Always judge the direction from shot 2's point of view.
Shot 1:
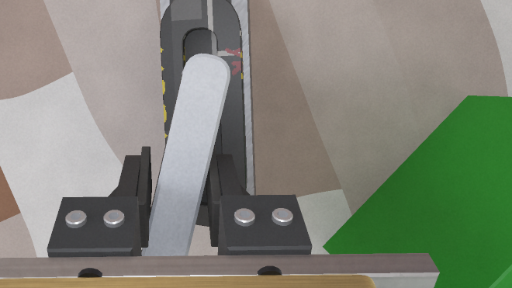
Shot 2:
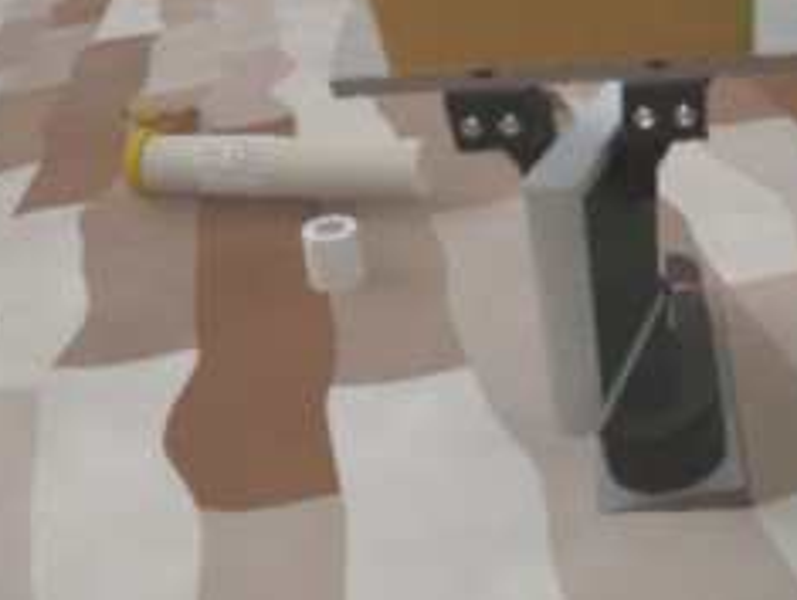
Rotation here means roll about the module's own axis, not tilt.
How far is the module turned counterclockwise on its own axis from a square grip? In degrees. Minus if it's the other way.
-14
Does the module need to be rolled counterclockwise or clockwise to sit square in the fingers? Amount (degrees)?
14° counterclockwise
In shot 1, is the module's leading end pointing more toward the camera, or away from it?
away
